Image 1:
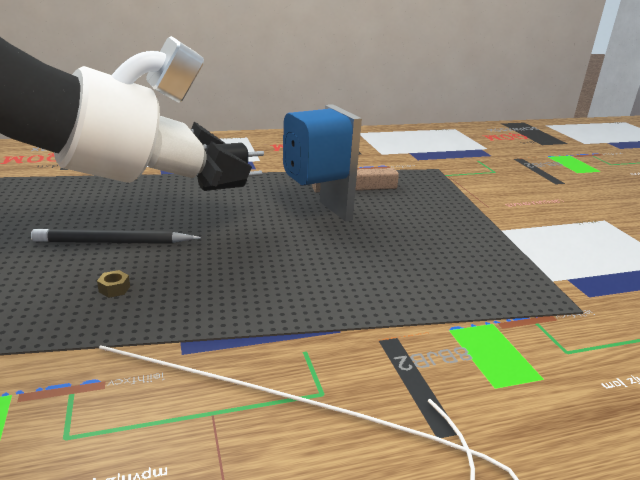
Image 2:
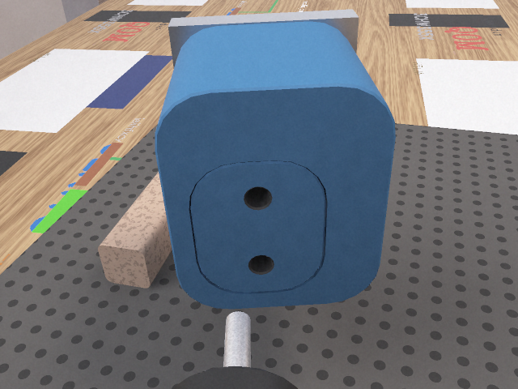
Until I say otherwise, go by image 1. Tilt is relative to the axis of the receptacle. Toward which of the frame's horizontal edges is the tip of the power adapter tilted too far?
Toward the bottom edge
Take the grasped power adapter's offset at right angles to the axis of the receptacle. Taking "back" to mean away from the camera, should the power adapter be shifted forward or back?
forward
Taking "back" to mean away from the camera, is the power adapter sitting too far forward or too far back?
too far back
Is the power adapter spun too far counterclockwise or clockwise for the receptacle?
Clockwise
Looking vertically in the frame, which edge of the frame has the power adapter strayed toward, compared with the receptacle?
The bottom edge
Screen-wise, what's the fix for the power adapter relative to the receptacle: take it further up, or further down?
Take it further up on the screen.
